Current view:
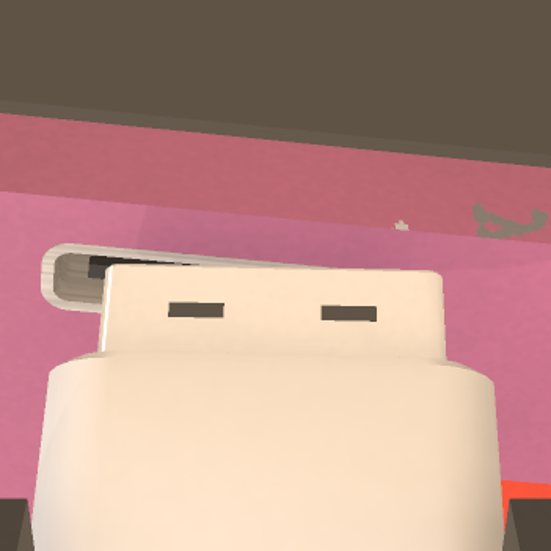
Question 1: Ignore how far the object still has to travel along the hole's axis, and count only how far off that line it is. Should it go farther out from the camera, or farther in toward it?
Farther out from the camera, 4.2 mm.

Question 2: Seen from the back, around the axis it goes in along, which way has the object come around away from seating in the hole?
Counterclockwise

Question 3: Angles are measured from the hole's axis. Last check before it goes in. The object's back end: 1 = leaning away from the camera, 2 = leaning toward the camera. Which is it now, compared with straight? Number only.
1

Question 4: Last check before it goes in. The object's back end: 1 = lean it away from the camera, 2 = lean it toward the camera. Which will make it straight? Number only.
2

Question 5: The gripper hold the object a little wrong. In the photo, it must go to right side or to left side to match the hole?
Left side

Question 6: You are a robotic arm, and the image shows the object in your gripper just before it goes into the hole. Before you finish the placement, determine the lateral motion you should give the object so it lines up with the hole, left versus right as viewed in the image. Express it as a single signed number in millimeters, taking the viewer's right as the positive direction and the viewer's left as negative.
-4.3 mm

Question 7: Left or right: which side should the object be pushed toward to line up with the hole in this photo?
left
